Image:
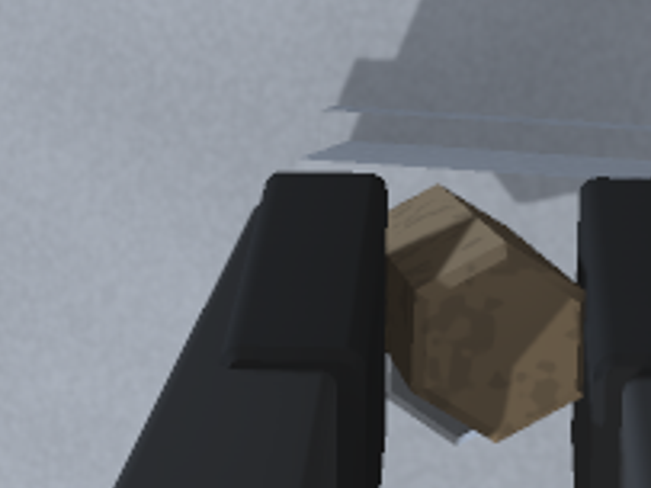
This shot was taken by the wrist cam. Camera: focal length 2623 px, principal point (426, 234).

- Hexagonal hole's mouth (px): (459, 357)
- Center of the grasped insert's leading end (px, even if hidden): (433, 266)
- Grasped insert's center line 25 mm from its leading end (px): (491, 332)
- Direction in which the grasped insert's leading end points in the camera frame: [-0.12, -0.12, 0.99]
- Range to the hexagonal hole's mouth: 16.8 cm
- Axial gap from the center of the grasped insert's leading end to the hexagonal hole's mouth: 7.9 mm
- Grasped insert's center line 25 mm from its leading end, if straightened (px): (318, 334)
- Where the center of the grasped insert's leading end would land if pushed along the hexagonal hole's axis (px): (462, 248)
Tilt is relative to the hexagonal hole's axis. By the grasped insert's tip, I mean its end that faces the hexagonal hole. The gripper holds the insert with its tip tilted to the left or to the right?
The tip is tilted to the left.
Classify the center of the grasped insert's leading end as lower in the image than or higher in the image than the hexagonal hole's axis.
Higher
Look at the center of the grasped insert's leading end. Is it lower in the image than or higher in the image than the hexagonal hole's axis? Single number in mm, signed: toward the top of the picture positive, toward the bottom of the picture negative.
7.0
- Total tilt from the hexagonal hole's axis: 21°
